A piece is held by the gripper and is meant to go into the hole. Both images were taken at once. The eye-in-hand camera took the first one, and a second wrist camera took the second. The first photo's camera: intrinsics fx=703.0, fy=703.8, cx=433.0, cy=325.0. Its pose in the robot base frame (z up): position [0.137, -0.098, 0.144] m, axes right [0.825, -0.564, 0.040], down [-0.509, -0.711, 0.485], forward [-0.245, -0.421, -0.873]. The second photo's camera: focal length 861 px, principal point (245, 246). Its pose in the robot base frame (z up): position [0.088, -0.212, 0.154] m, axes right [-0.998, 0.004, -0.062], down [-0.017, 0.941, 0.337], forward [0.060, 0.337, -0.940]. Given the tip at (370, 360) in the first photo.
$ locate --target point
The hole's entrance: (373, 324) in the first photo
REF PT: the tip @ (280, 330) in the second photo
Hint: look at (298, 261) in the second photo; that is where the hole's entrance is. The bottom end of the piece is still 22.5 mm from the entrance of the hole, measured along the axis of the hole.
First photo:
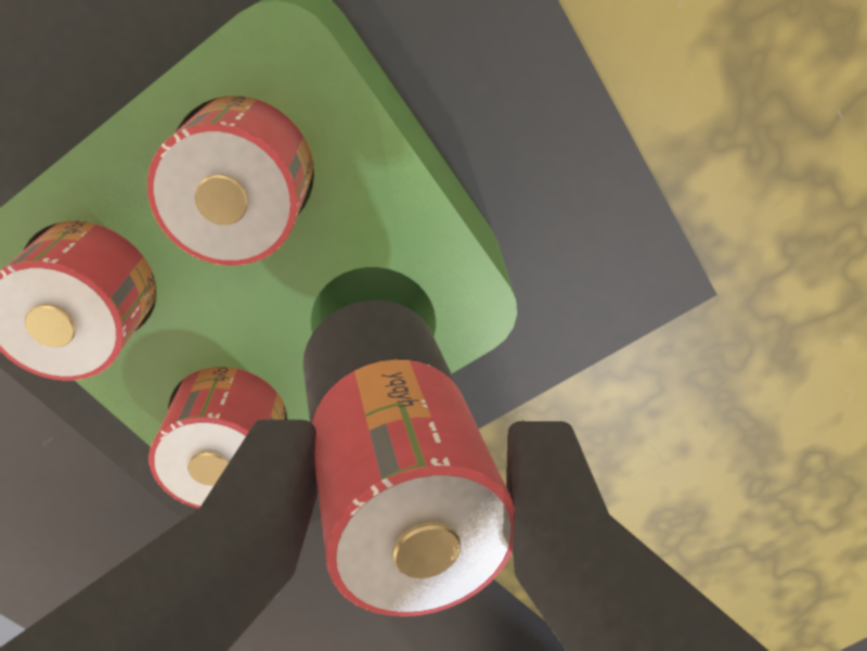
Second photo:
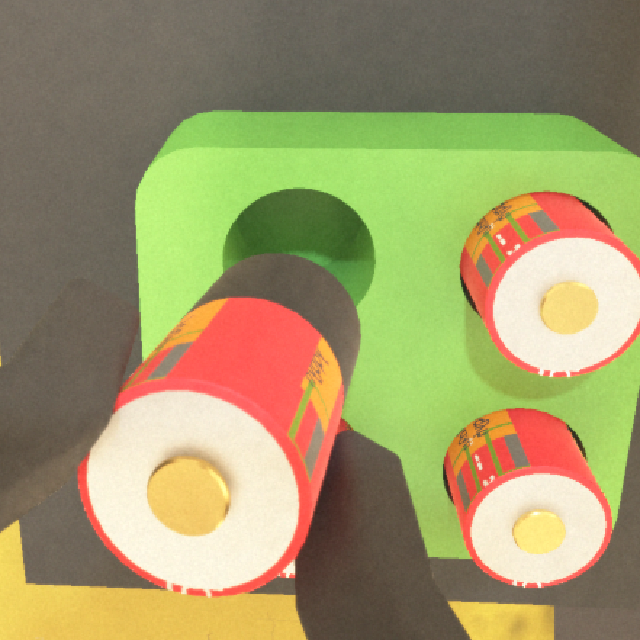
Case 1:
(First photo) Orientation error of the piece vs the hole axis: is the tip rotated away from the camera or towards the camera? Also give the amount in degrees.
3 degrees away
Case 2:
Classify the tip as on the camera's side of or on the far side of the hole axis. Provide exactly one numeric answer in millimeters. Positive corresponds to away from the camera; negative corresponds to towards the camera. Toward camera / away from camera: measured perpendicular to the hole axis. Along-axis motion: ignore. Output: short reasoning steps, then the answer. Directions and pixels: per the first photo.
The first photo: tip at (370, 360), hole at (373, 324)
The second photo: tip at (280, 330), hole at (298, 261)
Let g be the gap along the axis, d the offset away from the first photo's camera, and s the offset to the right in the first photo
s ≈ 0.0 mm
In the first photo it looks 7.1 mm out along the axis: 0.48 g + 0.87 d = 7.1
In the second photo it looks 11.1 mm out along the axis: 0.35 g - 0.71 d - 0.61 s = 11.1
Solving: g = 22.8 mm, d = -4.4 mm
Answer: -4.4
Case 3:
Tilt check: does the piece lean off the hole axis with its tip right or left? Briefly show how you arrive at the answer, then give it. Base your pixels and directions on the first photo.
Tip at (370, 360)
50 mm back along its center line: (425, 547)
If it were straight, that would be at (356, 562)
The difference has a component of 68.1 px right
At about 7.61 px/mm, that's 68.1 / 7.61 = 8.9 mm
Its rear end leans asin(8.9 / 50) = 10° that way, so its tip points left
Answer: left
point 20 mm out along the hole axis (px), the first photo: (370, 372)
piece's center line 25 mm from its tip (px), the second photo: (244, 394)
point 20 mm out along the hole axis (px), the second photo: (298, 305)
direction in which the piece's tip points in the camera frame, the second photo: [0.23, -0.25, 0.94]
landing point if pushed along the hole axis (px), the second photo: (283, 278)
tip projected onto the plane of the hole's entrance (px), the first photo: (374, 306)
